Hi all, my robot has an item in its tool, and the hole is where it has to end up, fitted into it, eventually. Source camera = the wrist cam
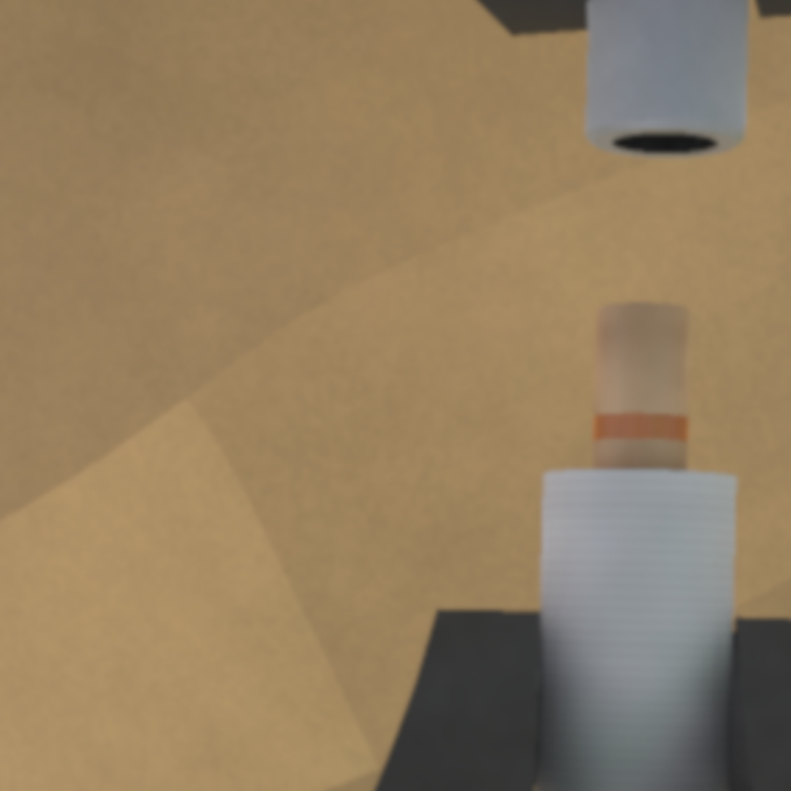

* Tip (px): (643, 308)
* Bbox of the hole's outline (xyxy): [612, 132, 717, 154]
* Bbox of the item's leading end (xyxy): [596, 302, 690, 314]
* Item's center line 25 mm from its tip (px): (632, 773)
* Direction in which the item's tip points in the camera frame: [0.02, -1.00, 0.01]
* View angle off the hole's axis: 78°
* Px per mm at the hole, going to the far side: 3.8
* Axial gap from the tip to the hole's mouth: 9 mm
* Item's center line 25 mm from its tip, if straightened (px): (630, 773)
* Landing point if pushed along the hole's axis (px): (648, 132)
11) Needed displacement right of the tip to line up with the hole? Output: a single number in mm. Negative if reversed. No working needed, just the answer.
1
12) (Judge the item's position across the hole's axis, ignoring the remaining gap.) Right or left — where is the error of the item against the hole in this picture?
Left
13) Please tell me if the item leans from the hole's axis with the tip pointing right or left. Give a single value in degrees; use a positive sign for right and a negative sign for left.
0
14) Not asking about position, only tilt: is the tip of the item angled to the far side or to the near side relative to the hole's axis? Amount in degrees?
0°
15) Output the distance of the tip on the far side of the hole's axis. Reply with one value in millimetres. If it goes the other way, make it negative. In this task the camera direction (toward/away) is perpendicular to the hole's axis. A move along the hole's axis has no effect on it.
-3
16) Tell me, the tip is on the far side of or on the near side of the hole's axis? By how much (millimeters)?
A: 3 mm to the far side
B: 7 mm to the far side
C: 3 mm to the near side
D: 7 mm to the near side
C
